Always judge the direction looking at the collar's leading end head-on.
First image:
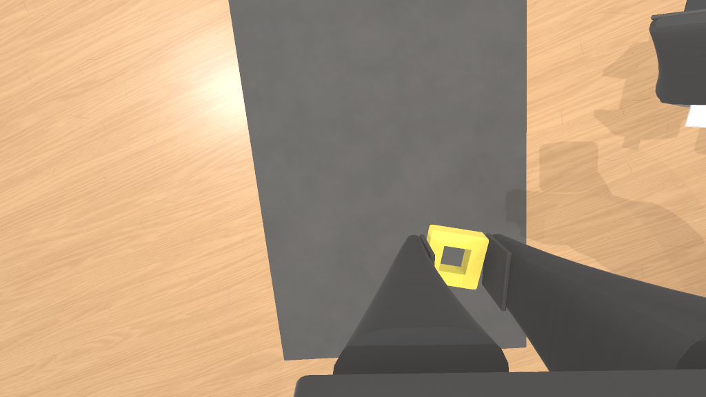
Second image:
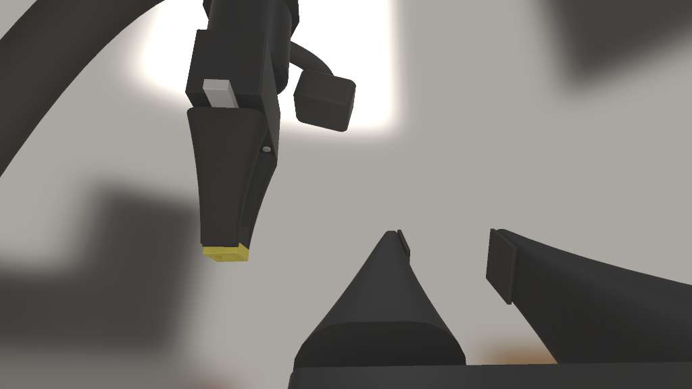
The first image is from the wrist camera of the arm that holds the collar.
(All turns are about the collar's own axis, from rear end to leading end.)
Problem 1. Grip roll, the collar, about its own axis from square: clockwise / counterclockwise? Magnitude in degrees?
Counterclockwise, 9°
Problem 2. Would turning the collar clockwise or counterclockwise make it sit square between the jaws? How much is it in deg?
Clockwise, 9°
